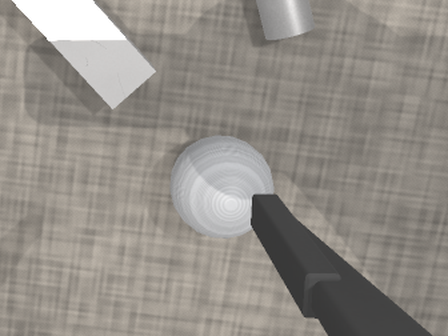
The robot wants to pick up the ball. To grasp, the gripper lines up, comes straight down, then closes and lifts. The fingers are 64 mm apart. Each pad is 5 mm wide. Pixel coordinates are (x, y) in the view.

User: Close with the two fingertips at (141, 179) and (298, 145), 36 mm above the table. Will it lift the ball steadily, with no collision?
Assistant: No
